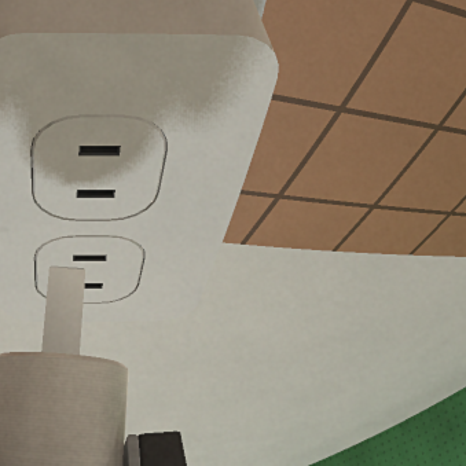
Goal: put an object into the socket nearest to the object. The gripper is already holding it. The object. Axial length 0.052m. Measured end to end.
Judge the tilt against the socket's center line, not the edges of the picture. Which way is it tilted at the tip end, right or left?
right
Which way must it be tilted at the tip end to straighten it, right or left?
left
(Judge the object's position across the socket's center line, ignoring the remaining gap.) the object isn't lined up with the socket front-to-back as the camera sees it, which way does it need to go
forward, toward the camera
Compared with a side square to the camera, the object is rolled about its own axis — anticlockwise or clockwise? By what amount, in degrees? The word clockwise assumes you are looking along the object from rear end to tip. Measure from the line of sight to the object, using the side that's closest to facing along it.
0°
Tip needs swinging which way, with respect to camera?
Away from the camera.
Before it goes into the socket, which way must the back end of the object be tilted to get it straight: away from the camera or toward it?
The back end must be tilted 14° toward the camera.
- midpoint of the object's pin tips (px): (66, 277)
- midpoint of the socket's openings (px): (97, 173)
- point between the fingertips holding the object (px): (47, 458)
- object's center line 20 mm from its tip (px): (58, 383)
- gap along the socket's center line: 17 mm
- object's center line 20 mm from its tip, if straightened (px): (67, 377)
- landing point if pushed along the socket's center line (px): (66, 205)
